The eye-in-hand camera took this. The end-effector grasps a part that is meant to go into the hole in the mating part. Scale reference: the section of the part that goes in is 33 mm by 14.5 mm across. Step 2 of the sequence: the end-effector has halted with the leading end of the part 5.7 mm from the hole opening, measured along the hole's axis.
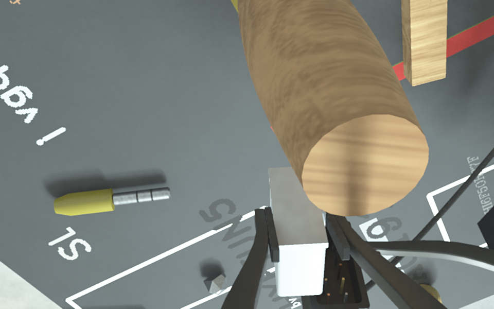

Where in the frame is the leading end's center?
(294, 255)

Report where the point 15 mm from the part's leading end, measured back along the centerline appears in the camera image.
(295, 225)

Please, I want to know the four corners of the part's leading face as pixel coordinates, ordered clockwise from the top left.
(270, 221), (309, 219), (322, 294), (277, 297)

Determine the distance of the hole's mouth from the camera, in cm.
19.3 cm

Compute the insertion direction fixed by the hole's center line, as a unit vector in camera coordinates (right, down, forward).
[0.02, 0.75, 0.66]

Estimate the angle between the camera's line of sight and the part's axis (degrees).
40

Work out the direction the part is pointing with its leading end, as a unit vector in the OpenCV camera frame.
[0.04, 0.78, 0.63]

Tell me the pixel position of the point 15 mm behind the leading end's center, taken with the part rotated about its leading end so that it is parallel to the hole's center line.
(296, 226)

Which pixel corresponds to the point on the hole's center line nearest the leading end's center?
(333, 252)

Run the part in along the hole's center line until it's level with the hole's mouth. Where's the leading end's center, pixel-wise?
(294, 265)

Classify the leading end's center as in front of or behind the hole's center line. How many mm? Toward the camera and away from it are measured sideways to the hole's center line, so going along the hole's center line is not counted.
3.8 mm in front

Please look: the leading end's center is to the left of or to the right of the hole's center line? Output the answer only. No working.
left

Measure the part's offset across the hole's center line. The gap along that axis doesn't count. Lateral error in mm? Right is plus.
-13.1 mm

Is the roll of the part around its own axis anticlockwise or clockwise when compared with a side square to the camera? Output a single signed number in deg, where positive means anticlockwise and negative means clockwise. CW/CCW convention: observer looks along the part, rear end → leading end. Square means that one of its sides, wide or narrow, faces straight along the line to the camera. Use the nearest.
7
